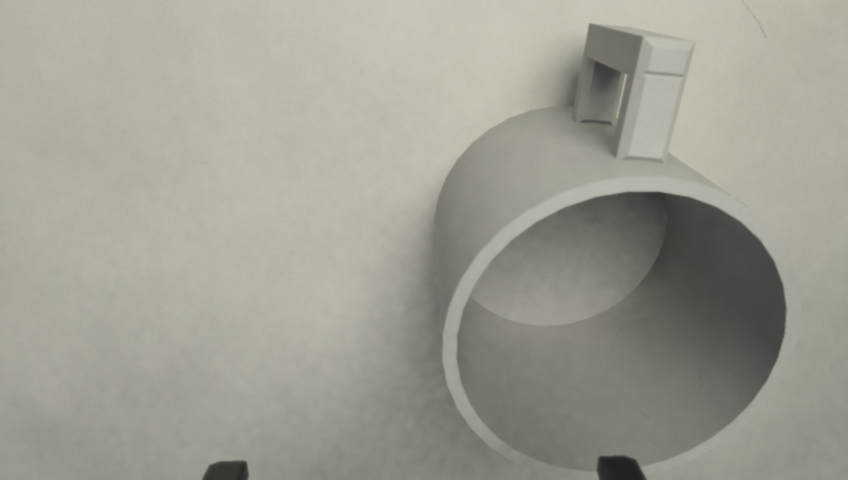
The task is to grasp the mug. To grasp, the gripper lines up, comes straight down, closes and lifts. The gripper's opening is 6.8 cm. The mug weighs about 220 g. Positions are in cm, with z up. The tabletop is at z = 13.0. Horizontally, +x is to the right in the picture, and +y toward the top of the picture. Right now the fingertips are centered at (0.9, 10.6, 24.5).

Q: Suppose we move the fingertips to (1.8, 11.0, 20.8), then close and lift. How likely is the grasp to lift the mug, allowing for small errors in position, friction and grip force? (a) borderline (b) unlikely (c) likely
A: a

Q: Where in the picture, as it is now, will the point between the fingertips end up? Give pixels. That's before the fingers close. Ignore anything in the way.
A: (456, 345)

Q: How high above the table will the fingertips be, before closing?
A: 7.8 cm
